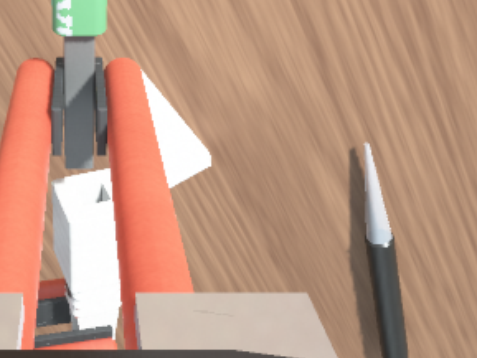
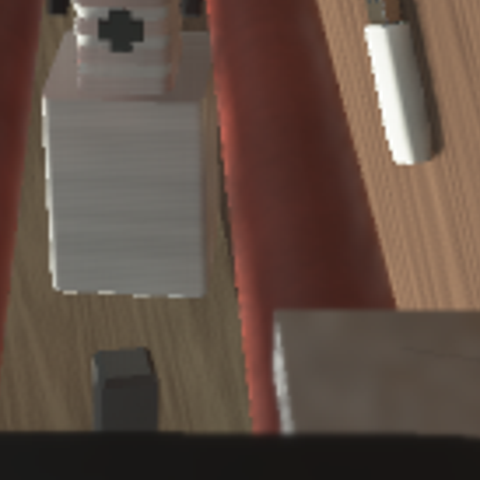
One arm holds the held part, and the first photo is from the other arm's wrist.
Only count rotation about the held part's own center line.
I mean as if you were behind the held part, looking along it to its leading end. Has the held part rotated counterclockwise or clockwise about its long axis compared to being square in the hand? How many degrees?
clockwise, 7 degrees
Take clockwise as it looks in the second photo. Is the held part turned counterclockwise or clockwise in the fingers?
clockwise
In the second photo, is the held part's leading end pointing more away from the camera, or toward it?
away
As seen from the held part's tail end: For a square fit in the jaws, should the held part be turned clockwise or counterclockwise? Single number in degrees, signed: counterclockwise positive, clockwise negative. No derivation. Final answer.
7
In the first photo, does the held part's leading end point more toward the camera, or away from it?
toward
